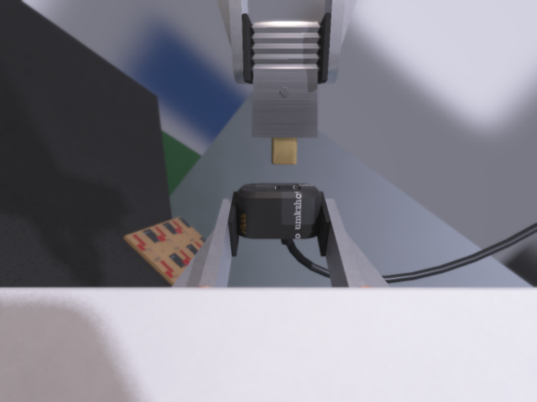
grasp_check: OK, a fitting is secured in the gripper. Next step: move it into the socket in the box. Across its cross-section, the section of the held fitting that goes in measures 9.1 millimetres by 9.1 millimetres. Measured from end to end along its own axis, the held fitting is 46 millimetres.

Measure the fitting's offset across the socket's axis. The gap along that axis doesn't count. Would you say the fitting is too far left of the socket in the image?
Yes
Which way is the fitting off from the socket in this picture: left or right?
left
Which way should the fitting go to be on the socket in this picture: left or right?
right
